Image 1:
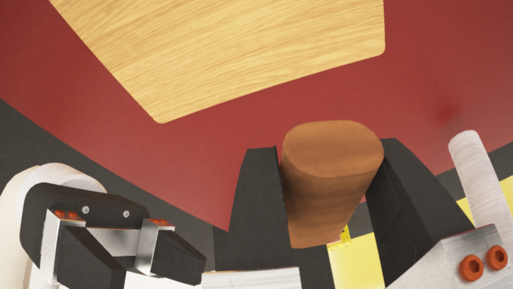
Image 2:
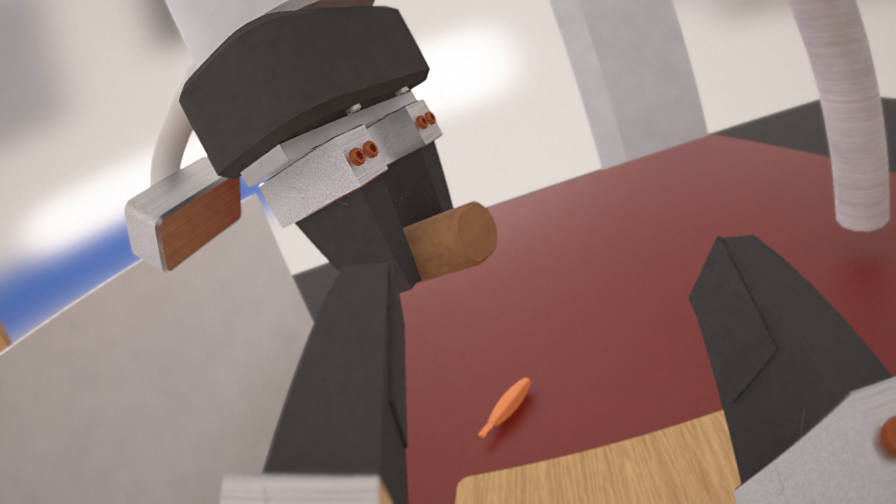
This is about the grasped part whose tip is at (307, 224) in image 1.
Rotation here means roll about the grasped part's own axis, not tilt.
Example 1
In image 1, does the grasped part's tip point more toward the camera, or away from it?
Away
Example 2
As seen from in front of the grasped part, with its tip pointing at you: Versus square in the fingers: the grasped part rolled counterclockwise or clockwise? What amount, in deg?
Clockwise, 5 degrees
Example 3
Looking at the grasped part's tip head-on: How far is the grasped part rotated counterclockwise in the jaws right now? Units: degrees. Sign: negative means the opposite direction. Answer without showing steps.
-5
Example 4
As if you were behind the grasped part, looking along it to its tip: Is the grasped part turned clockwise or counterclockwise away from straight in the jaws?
Counterclockwise
